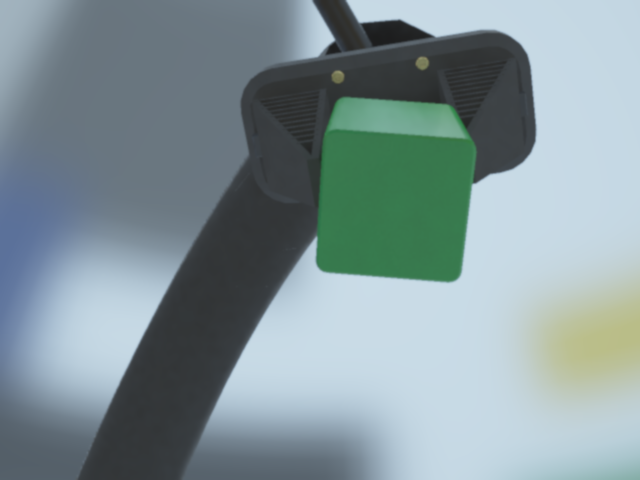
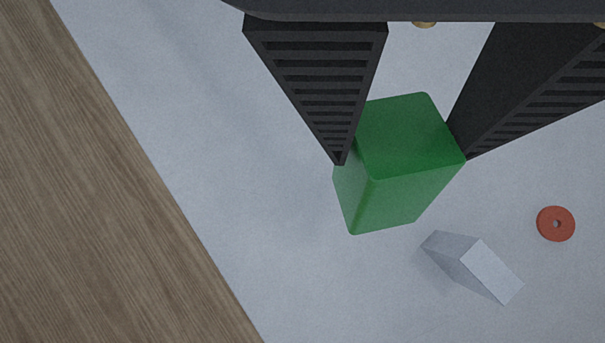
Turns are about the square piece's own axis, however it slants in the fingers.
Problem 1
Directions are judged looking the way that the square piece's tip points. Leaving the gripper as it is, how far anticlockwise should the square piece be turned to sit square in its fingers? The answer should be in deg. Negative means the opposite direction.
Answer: -13
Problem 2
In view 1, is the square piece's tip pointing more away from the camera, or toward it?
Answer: Toward
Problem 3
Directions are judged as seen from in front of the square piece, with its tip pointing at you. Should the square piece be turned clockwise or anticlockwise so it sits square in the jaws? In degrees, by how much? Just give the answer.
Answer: Anticlockwise, 13°
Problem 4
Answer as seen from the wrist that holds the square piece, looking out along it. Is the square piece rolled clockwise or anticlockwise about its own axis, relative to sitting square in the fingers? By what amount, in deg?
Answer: Anticlockwise, 13°
